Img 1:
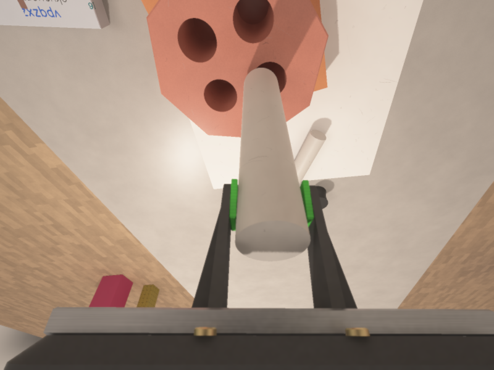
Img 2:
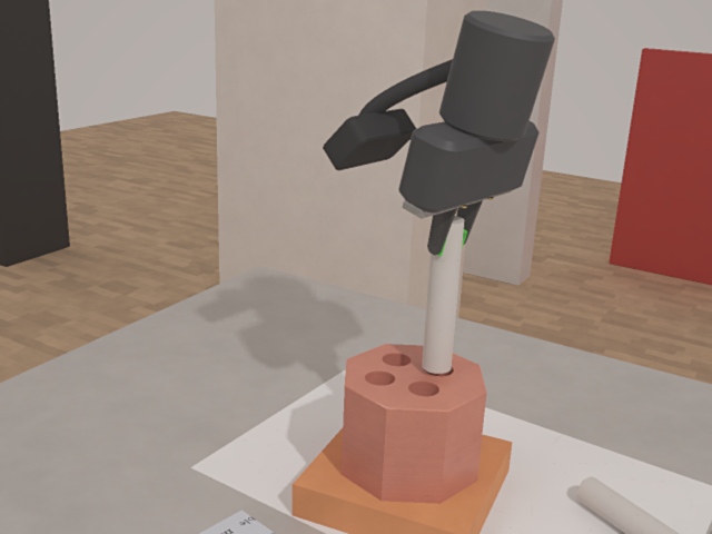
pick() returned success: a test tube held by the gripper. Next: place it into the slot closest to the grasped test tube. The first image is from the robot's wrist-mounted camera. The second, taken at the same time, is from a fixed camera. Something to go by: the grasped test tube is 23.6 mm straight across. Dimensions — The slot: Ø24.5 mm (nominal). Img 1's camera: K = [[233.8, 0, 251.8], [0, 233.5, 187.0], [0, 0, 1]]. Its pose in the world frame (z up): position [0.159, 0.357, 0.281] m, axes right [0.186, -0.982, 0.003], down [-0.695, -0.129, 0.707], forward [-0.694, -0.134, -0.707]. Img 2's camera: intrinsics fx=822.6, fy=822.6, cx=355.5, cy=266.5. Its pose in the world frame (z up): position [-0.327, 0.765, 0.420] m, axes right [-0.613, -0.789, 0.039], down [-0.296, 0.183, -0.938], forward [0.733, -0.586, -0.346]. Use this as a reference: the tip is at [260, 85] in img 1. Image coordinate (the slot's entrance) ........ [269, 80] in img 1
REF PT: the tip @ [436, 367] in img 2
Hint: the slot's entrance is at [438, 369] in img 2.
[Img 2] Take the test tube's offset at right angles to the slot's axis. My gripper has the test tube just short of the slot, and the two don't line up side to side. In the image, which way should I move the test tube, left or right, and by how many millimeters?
Right, 2.0 mm
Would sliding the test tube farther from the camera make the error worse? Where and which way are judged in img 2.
No
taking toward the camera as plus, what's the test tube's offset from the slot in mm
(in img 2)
+5.8 mm
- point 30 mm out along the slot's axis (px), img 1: [271, 99]
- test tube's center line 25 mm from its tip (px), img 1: [262, 101]
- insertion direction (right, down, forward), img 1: [0.00, -0.71, 0.71]
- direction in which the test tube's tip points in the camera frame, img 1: [0.00, -0.71, 0.71]
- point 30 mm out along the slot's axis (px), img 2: [441, 335]
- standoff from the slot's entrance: 0.43 cm
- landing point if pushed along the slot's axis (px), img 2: [436, 372]
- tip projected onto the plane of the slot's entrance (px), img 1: [260, 83]
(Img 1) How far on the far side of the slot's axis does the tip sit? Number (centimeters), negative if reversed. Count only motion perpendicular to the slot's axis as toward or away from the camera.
0.07
